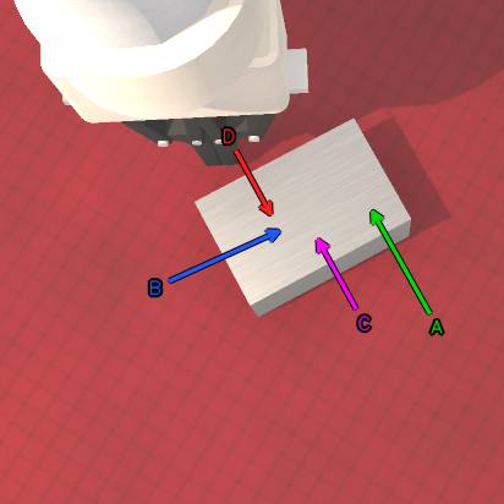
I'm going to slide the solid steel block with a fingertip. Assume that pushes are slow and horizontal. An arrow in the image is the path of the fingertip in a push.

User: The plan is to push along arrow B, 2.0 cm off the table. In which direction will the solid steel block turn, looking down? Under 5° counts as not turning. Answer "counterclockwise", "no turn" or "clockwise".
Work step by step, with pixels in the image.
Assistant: The push goes from [170, 280] to [278, 231].
In the image, it goes mostly right.
The center of mass is at [305, 219].
The push's line passes through the center of mass.
Pushing right, through the center of mass, slides it with almost no turn.
Answer: no turn
